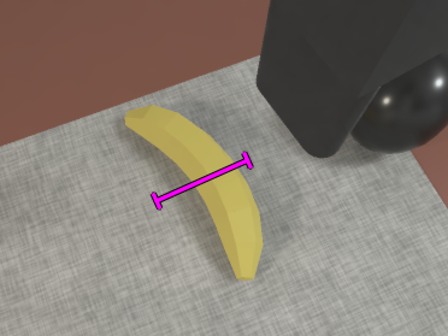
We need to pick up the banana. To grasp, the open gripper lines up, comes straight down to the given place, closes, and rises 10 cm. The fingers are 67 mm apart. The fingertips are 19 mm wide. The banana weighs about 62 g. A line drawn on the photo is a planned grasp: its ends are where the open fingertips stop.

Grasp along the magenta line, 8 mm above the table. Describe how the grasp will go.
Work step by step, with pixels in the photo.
Open fingertips: [156, 201] and [247, 160]
Way in: clear.
The fingers overlap it by 18 mm from their tips.
Width at the pads: 31 mm
Once gripped, the pads press on it about 5° from head-on.
Weight: about 62 g
Center of mass: [204, 174], 5 mm horizontally from the middle of where it's gripped
The pads can hold that.
Answer: It's held firmly, and lifts cleanly.
